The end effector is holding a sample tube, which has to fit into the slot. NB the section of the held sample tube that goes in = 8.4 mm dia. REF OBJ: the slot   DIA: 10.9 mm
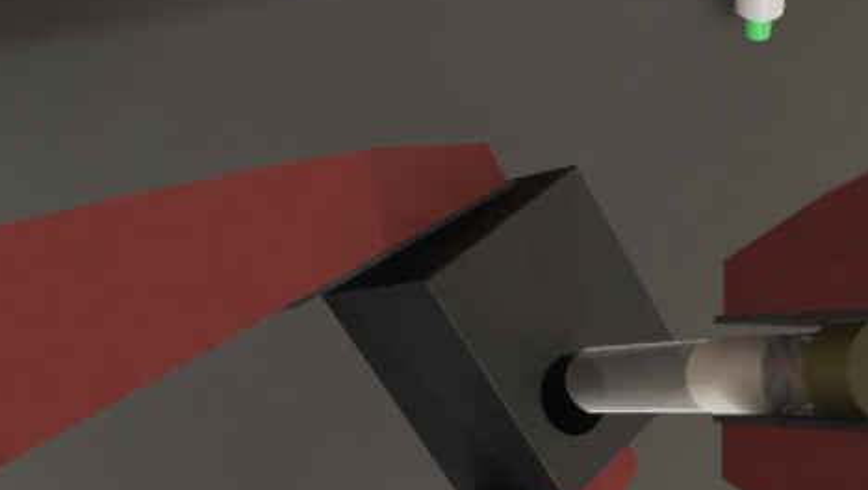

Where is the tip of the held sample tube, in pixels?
(591, 379)

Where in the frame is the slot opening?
(574, 394)

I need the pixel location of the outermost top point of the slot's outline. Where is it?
(573, 353)

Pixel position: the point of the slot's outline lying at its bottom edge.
(575, 435)

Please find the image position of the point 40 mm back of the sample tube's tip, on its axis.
(802, 372)

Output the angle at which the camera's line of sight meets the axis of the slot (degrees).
38°

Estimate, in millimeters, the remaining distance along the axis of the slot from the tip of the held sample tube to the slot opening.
4 mm

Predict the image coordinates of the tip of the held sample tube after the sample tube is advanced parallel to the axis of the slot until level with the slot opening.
(573, 380)

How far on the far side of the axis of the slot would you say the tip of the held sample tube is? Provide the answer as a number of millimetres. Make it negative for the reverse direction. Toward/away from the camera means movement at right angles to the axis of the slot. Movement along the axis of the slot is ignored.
0

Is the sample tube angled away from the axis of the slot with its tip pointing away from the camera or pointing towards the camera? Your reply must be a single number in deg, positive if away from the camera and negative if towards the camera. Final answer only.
5

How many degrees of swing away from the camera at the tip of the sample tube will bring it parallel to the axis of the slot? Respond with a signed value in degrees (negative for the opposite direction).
-5

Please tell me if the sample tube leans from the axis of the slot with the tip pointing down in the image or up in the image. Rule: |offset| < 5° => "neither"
neither
